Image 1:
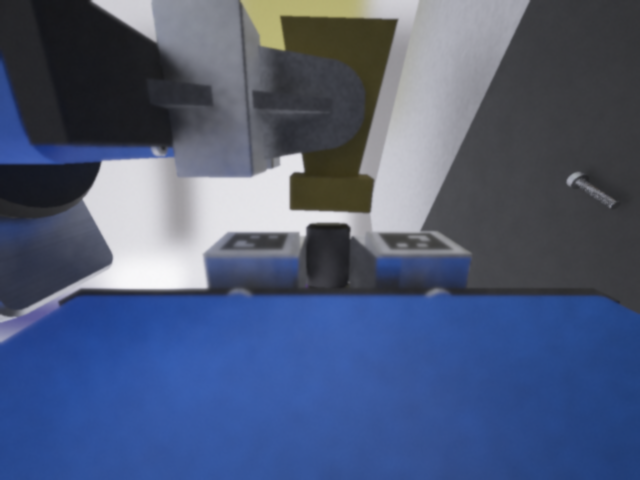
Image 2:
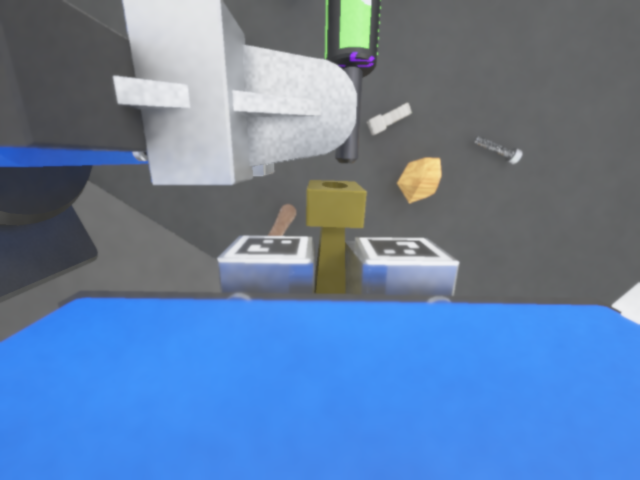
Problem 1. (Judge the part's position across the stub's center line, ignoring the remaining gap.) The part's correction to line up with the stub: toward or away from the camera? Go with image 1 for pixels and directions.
Away
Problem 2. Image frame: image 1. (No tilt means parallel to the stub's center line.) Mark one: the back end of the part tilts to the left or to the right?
right
